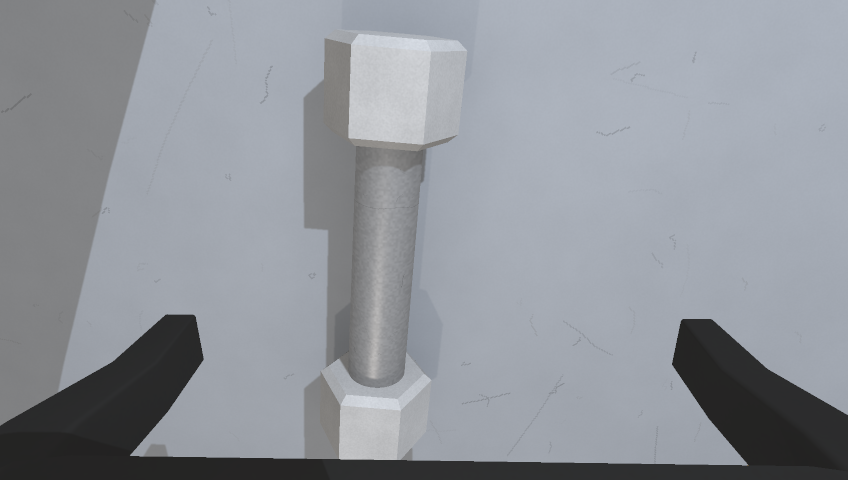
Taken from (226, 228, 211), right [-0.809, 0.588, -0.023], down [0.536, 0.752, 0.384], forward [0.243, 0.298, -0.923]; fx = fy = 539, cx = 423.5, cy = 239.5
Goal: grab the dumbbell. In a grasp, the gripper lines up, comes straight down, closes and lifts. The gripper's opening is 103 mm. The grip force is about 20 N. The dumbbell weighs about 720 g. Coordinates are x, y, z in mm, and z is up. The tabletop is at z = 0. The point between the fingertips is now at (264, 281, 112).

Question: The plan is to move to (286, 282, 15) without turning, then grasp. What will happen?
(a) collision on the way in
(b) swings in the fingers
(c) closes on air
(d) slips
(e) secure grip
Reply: e

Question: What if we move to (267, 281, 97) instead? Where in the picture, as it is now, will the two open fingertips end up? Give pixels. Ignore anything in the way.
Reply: (212, 313) and (636, 317)

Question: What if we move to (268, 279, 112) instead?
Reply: (178, 342) and (652, 346)

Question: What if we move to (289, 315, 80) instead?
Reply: (262, 401) and (604, 405)

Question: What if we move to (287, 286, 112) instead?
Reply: (144, 402) and (592, 407)

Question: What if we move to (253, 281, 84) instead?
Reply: (272, 258) and (669, 261)

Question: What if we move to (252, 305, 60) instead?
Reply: (346, 283) and (676, 285)
